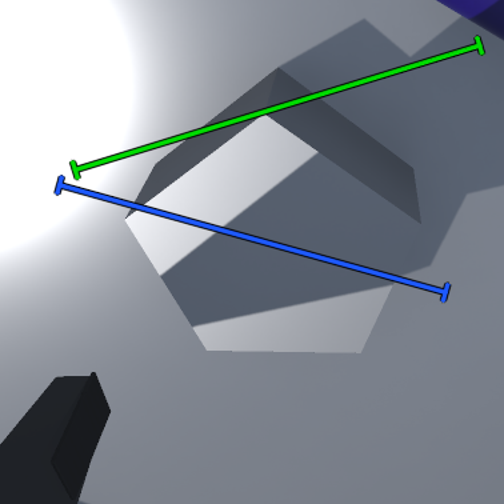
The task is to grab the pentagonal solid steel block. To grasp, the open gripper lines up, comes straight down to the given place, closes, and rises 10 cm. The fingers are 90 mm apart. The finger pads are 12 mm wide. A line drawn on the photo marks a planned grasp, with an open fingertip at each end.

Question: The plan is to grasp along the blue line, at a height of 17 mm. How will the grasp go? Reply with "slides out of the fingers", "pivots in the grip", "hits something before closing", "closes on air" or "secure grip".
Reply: secure grip
